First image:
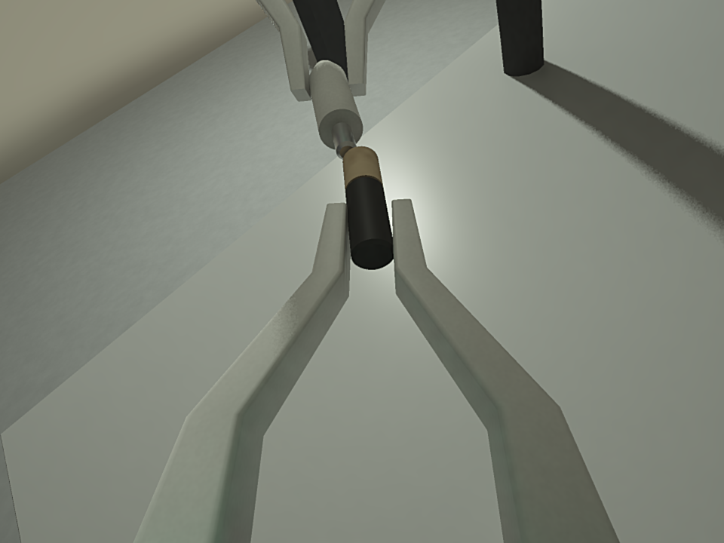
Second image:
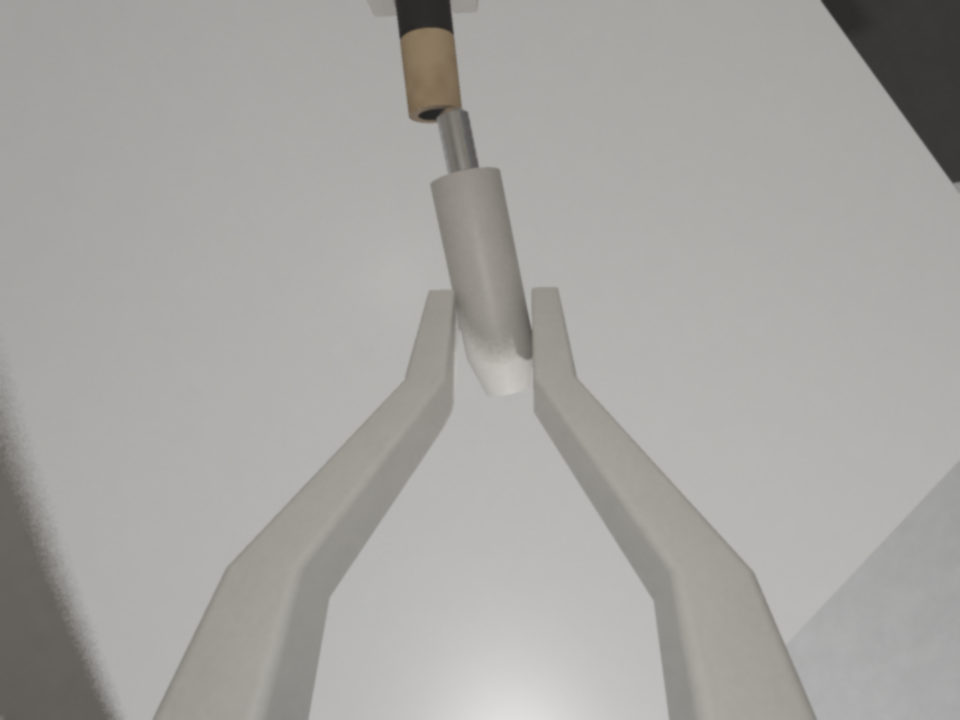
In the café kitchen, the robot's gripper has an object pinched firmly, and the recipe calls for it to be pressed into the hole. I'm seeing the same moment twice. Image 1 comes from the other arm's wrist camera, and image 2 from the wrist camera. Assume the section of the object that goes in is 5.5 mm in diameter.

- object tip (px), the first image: x=347, y=152
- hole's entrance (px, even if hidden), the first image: x=360, y=162
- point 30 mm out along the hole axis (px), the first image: x=352, y=104
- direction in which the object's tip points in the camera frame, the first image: [0.19, 0.73, -0.66]
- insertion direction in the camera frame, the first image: [0.09, 0.75, -0.66]
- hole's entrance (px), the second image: x=435, y=114
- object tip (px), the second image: x=451, y=111
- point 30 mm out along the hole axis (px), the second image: x=455, y=289
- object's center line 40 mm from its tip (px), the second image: x=499, y=346
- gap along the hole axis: 0.8 mm
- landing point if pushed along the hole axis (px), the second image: x=451, y=106
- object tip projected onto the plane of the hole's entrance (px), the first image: x=347, y=154
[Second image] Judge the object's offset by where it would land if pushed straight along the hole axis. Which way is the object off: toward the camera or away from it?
Toward the camera, 3.1 mm.
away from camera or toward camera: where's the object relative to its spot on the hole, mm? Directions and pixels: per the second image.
toward camera, 3.1 mm
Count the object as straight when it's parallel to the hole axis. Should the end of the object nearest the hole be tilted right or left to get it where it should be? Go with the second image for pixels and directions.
right
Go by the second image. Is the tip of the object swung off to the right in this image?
No.
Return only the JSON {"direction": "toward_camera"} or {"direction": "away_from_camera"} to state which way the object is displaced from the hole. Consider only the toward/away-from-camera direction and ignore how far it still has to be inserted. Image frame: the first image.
{"direction": "toward_camera"}
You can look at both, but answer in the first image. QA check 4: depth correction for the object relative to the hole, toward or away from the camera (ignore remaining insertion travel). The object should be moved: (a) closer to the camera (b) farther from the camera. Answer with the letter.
b
